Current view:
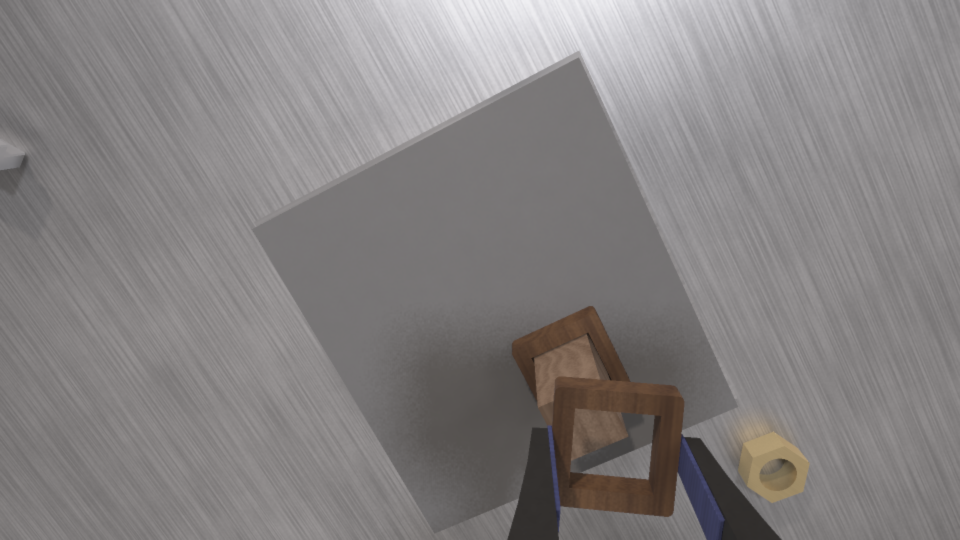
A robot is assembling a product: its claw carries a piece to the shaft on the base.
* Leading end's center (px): [611, 438]
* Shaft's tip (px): [583, 422]
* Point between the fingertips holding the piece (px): [613, 444]
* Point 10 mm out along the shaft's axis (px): [588, 445]
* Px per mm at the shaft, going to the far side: 4.2
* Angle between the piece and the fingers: 7°
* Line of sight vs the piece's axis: 23°
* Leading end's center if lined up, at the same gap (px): [589, 450]
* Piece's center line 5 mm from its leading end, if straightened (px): [614, 451]
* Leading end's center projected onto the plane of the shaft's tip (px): [603, 410]
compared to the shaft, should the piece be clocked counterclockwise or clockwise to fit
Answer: counterclockwise
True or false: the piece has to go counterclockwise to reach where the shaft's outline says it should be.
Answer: True.
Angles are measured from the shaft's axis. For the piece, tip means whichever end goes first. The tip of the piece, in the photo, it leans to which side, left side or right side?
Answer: right
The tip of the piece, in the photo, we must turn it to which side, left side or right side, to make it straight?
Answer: left
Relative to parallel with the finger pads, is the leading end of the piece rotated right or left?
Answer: Right
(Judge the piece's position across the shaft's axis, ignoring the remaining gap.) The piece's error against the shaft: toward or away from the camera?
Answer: Toward
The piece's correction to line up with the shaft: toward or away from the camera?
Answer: Away
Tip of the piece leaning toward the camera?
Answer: No
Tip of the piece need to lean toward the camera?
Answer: Yes
